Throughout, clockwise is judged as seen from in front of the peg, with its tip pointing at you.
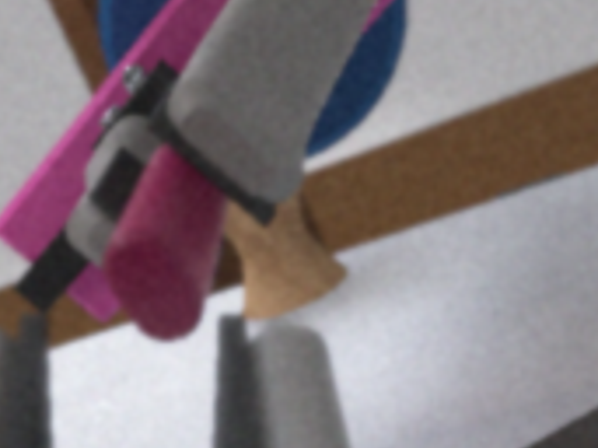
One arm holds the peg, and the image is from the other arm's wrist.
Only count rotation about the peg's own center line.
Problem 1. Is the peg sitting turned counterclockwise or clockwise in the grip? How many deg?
Clockwise, 19°
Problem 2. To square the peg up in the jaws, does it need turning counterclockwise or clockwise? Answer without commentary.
Counterclockwise
